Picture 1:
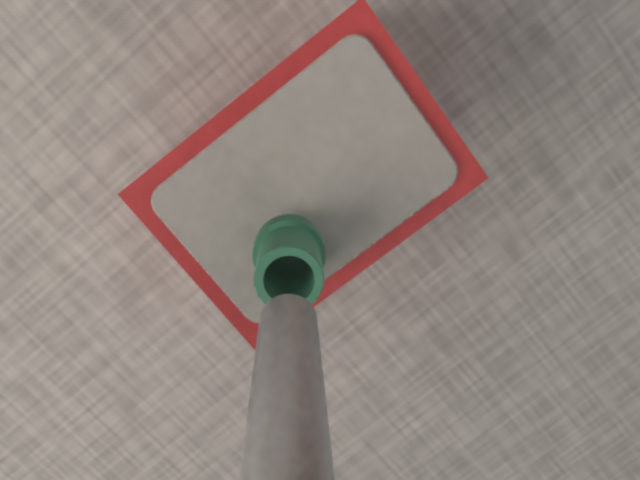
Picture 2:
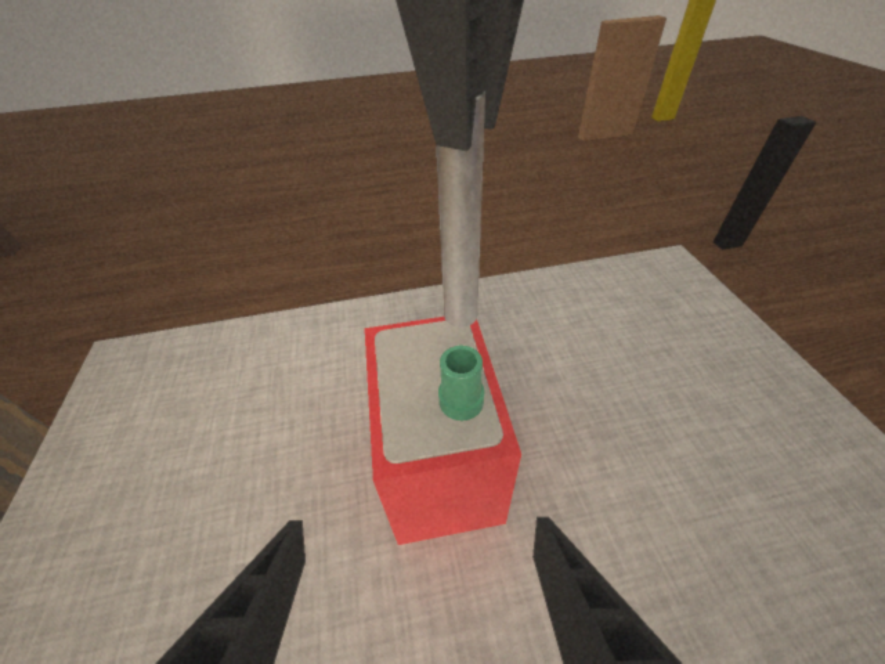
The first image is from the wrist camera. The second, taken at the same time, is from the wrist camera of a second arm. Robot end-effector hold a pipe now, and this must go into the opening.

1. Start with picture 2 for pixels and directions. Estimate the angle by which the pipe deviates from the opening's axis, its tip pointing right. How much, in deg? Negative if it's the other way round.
0

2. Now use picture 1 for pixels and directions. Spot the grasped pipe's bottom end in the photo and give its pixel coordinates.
(288, 321)

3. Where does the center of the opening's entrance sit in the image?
(288, 280)

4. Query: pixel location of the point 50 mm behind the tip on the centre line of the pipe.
(287, 422)

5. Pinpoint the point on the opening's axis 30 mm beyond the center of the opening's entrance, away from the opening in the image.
(288, 315)

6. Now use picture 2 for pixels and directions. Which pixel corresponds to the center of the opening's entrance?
(461, 360)

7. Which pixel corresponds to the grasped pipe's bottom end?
(460, 315)

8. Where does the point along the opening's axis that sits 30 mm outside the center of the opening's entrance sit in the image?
(460, 320)

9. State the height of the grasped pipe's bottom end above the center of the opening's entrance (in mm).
34 mm

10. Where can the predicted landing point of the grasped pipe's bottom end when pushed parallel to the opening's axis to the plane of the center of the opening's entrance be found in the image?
(461, 361)

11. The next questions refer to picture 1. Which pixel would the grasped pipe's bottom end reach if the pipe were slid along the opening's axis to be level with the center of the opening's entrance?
(288, 280)
